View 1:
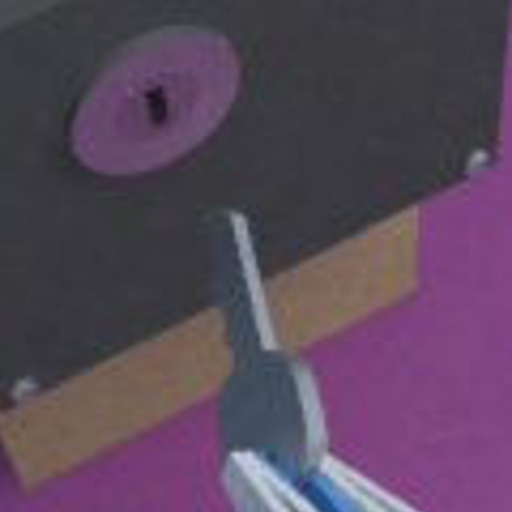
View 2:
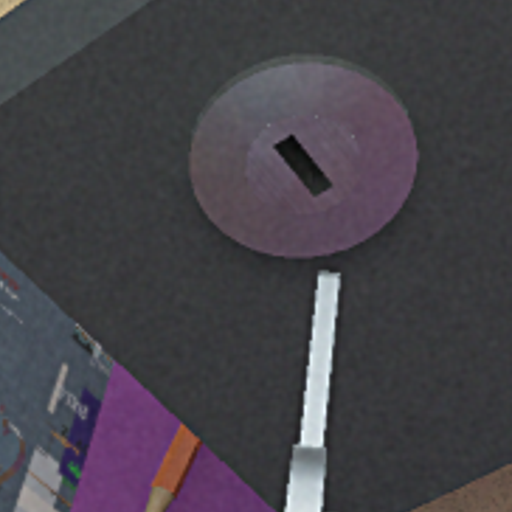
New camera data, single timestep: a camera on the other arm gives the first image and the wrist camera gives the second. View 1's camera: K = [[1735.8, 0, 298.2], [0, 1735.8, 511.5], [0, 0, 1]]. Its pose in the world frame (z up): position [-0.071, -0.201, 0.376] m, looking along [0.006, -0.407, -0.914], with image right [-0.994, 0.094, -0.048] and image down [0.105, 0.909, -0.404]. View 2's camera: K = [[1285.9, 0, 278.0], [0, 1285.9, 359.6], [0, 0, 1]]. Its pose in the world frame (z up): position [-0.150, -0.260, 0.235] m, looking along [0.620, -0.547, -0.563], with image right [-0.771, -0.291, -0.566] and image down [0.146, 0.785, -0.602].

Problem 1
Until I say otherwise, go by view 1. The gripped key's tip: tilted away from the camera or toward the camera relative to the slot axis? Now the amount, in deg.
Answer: Toward, 5 degrees

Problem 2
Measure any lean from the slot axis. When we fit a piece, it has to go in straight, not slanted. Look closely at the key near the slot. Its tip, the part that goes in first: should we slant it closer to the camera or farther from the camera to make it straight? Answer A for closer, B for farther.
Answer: B

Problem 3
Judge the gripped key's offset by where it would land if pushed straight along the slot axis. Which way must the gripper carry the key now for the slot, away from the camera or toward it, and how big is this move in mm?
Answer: Toward the camera, 3.5 mm.

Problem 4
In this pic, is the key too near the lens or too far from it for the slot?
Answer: Too far

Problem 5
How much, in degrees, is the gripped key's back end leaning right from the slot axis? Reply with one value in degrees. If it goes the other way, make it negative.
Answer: -18

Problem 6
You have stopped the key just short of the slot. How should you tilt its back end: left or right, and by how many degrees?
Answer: Right, 18°

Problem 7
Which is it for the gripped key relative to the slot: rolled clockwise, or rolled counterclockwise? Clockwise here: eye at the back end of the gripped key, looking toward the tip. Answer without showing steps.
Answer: Clockwise

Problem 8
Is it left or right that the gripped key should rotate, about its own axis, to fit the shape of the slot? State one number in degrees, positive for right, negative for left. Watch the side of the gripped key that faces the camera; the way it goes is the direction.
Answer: -36
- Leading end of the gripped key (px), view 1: (217, 212)
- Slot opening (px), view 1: (157, 107)
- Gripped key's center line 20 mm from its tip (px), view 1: (245, 330)
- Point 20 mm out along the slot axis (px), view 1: (217, 199)
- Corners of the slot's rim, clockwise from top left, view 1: (144, 91), (162, 83), (169, 121), (152, 129)
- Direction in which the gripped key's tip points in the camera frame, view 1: [-0.23, -0.94, 0.27]
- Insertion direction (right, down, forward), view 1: [-0.49, -0.79, 0.37]
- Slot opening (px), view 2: (303, 166)
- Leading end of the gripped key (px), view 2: (329, 278)
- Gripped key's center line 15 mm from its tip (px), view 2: (318, 386)
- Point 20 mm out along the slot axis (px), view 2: (313, 260)
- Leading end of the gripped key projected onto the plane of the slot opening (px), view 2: (318, 186)
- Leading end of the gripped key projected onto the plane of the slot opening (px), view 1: (159, 122)

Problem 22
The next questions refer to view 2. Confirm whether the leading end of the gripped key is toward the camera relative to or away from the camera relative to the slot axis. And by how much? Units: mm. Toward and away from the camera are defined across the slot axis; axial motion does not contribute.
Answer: Away, 3.3 mm
